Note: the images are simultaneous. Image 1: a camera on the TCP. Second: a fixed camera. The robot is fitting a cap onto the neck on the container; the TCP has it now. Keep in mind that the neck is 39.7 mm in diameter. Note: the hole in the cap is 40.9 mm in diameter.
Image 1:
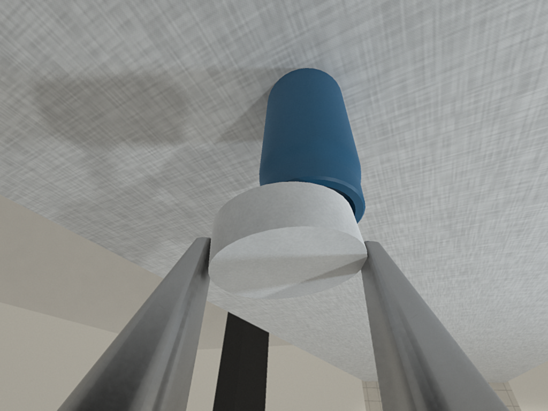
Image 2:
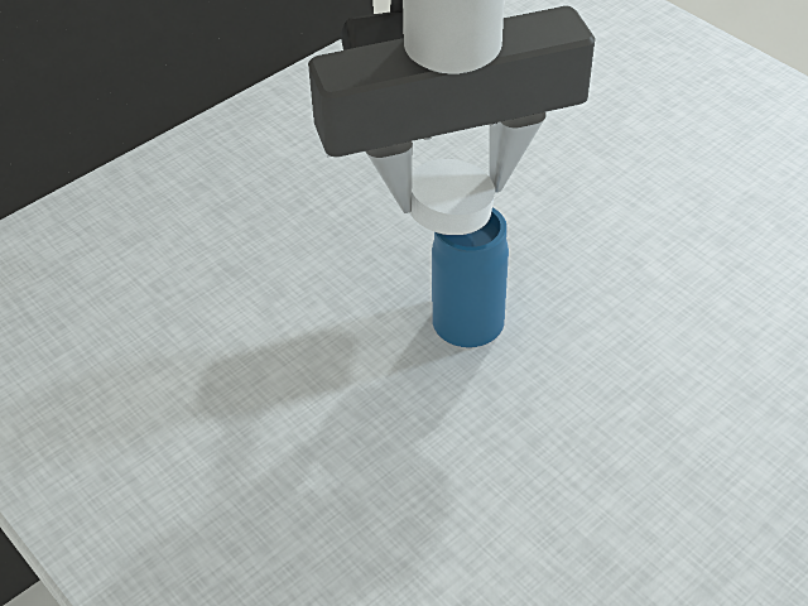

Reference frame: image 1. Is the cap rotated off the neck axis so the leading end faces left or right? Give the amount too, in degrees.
7° left
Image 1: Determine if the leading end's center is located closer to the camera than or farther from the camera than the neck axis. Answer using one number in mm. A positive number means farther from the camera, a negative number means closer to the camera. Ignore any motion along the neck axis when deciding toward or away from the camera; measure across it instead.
-7.2
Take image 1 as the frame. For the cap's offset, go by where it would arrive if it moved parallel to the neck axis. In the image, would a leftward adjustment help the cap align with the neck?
No
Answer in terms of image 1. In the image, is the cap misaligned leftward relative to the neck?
Yes
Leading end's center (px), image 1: [283, 230]
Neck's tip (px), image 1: [311, 215]
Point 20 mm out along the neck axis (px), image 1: [314, 263]
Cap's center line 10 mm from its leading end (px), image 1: [286, 257]
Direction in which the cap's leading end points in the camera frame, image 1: [-0.09, -0.76, 0.64]
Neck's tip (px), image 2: [470, 225]
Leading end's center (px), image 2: [449, 206]
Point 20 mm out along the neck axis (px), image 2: [471, 198]
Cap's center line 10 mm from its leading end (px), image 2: [451, 192]
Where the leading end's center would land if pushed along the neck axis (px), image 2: [448, 221]
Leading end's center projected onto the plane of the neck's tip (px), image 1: [283, 203]
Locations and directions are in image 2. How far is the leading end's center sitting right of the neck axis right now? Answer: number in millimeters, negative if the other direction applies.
-12.0
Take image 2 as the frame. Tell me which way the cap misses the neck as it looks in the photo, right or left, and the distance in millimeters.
Left, 12.0 millimeters
